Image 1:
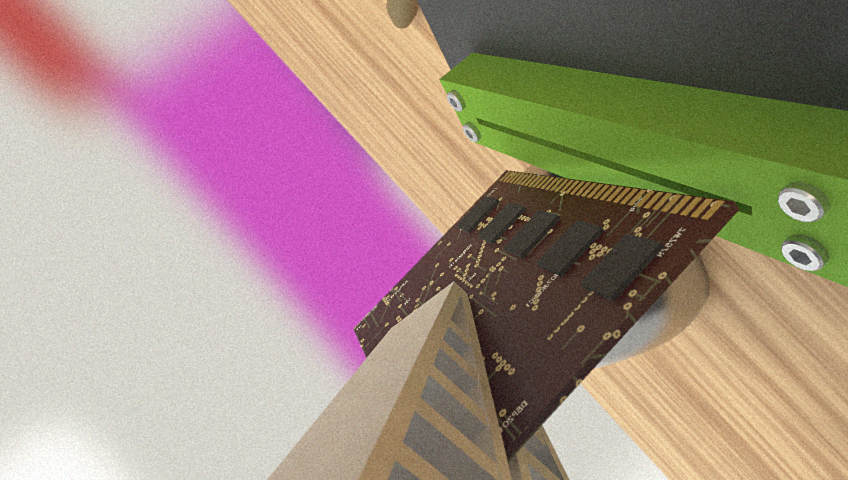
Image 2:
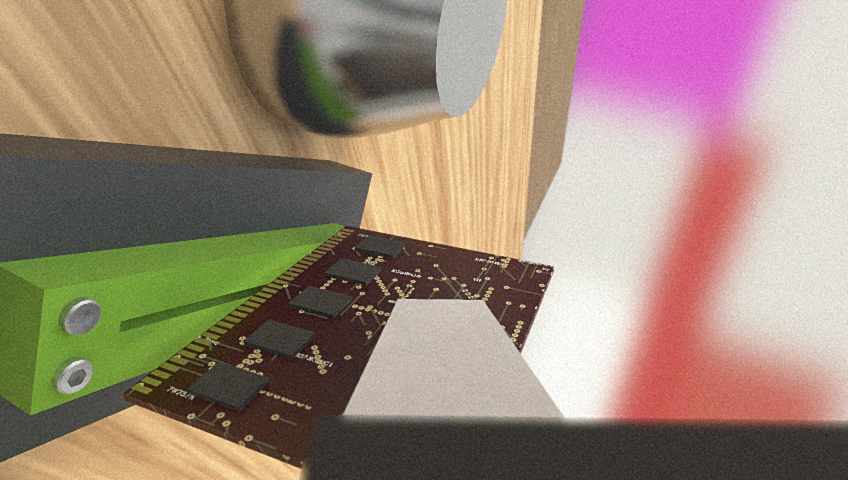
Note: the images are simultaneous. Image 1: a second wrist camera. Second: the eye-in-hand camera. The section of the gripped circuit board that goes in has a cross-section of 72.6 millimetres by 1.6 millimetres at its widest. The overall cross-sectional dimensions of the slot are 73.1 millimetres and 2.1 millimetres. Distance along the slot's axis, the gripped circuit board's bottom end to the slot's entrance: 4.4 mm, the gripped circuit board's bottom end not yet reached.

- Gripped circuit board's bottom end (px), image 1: [586, 182]
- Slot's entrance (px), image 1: [578, 154]
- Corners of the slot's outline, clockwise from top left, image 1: [478, 118], [745, 204], [746, 214], [481, 124]
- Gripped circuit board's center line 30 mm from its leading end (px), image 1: [483, 290]
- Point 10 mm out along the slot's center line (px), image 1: [544, 184]
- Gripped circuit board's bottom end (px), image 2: [262, 290]
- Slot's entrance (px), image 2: [261, 289]
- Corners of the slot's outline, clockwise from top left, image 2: [125, 320], [342, 264], [341, 271], [124, 331]
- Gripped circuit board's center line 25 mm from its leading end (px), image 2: [361, 316]
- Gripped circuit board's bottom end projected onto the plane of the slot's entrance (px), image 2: [247, 284]
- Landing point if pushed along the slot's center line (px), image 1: [601, 169]
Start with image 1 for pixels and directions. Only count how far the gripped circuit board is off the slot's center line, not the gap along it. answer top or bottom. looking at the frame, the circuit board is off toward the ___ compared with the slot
bottom
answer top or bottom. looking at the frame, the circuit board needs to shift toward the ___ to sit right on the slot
top
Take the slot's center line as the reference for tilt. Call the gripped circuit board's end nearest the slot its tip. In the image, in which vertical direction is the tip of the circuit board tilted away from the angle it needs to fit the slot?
Up
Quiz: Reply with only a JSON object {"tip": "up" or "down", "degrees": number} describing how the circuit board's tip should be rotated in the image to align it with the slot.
{"tip": "down", "degrees": 4}
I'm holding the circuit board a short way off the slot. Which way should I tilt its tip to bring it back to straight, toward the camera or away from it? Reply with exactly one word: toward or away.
away
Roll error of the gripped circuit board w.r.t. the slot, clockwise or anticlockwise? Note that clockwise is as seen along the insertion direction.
Anticlockwise
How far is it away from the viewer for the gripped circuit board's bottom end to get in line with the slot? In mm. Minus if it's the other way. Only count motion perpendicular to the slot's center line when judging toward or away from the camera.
2
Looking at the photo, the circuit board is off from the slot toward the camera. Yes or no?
Yes
